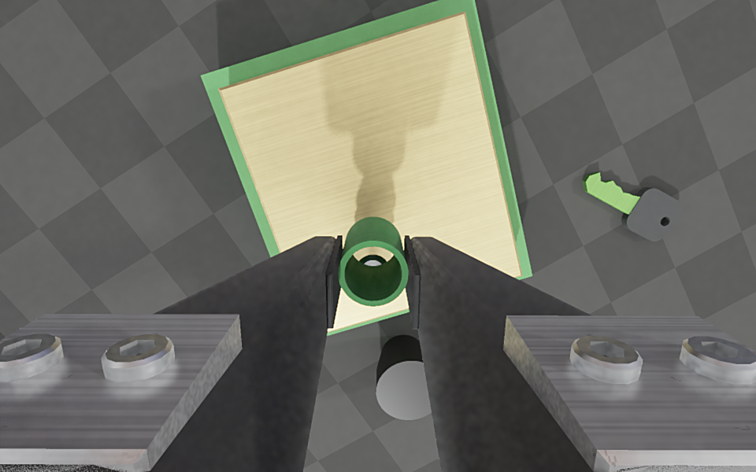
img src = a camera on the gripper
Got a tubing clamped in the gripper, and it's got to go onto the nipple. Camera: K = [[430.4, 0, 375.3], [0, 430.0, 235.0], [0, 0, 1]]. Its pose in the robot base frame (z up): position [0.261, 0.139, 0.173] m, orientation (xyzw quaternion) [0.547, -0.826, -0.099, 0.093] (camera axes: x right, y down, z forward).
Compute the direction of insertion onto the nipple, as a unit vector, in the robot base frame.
[0.00, 0.00, -1.00]

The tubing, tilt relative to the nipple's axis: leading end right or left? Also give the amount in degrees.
2.3° right

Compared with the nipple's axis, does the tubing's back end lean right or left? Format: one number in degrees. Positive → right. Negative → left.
-2.3

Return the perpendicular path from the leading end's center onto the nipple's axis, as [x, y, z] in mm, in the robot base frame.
[-7.8, 3.5, 0.0]

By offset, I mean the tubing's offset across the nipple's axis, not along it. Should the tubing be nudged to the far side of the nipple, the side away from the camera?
Yes

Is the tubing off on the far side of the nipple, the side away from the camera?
No

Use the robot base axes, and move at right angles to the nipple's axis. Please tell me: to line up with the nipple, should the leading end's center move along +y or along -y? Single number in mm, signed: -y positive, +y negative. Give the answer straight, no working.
-3

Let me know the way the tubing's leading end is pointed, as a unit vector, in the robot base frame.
[-0.02, -0.04, -1.00]
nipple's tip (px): (372, 270)
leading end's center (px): (373, 243)
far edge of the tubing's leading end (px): (376, 270)
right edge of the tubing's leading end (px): (401, 240)
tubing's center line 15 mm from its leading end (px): (373, 260)
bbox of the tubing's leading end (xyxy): [345, 216, 401, 270]
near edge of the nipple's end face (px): (370, 254)
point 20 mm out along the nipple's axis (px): (375, 297)
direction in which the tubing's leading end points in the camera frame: [0.00, -0.26, 0.96]

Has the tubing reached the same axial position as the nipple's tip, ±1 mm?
yes
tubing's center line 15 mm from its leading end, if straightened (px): (375, 260)
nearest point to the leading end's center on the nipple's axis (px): (372, 271)
